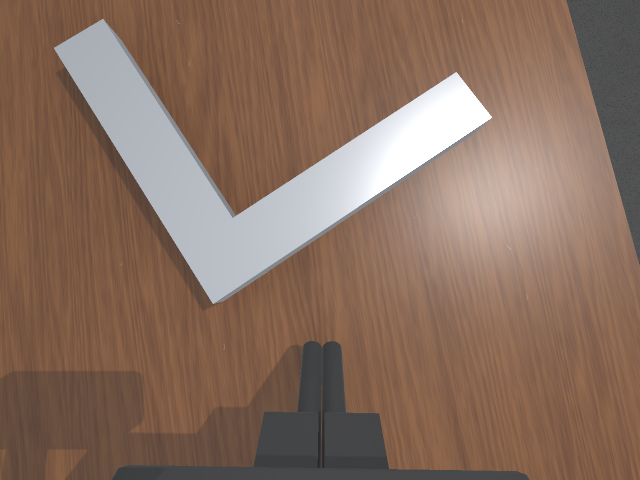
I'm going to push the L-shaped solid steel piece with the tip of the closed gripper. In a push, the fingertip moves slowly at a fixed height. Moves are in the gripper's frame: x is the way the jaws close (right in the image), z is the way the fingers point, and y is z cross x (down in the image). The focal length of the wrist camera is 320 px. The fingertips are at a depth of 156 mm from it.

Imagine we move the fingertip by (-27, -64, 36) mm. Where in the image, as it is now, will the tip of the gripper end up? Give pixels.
(270, 208)

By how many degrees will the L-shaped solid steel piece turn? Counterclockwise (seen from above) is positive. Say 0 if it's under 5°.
0

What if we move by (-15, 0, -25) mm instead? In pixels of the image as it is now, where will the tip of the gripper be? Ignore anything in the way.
(286, 399)

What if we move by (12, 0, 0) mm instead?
(346, 356)
